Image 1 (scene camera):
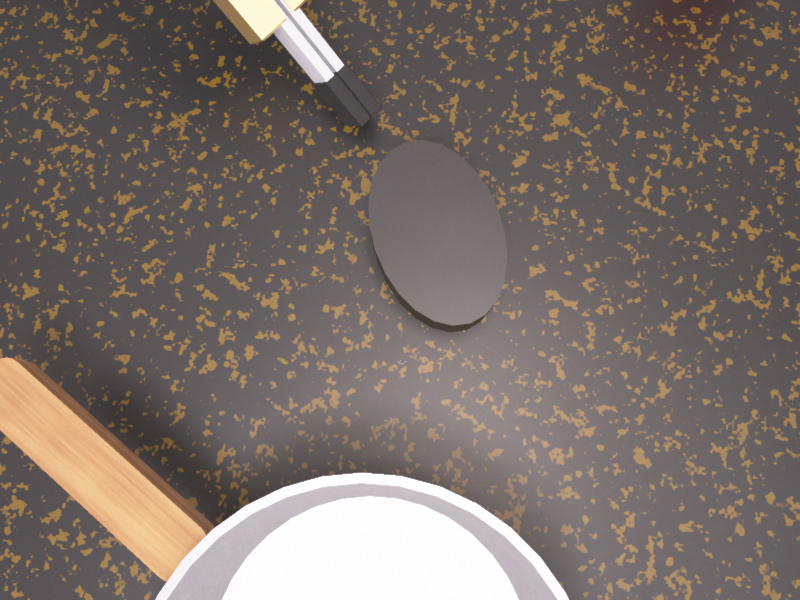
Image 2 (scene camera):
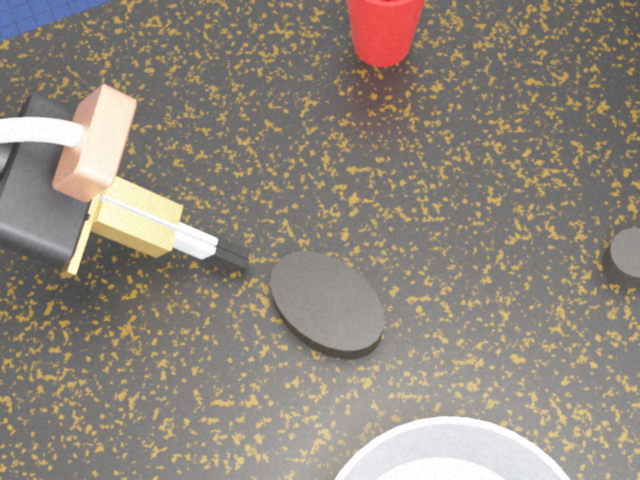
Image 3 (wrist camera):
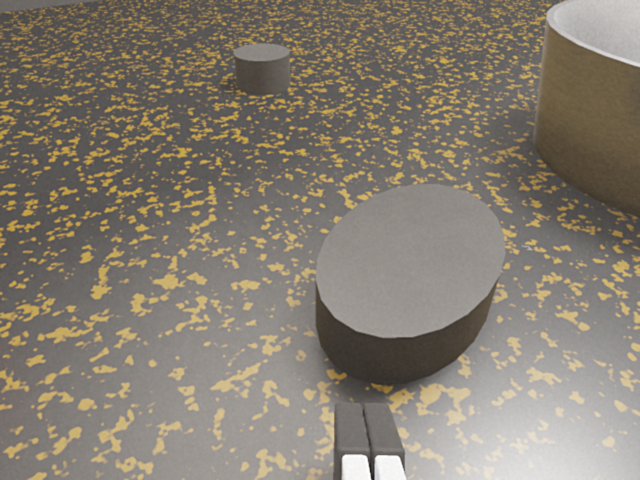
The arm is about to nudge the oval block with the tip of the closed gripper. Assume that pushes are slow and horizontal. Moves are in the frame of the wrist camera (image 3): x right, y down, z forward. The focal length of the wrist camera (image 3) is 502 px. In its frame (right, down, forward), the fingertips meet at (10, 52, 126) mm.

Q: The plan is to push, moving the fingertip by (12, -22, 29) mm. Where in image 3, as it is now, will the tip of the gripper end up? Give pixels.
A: (392, 335)

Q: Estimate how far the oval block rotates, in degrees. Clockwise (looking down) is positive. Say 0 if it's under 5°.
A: 0
